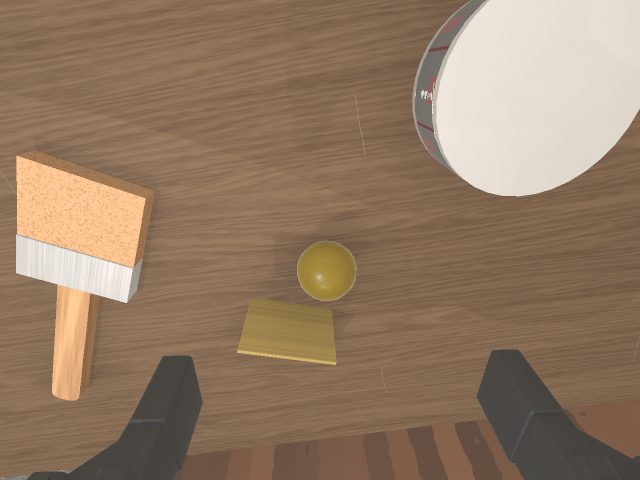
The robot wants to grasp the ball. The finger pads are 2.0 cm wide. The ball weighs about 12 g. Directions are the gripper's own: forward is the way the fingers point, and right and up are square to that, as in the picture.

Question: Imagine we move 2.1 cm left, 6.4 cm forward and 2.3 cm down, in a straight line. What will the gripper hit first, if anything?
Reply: Nothing

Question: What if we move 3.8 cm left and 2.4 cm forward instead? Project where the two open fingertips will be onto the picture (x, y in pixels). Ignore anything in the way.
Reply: (118, 332) and (361, 328)

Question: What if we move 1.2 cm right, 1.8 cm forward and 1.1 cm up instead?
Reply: (242, 317) and (500, 313)

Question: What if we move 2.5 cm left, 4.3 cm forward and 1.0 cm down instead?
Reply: (175, 318) and (381, 315)

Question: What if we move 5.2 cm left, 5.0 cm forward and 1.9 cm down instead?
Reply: (126, 324) and (322, 321)
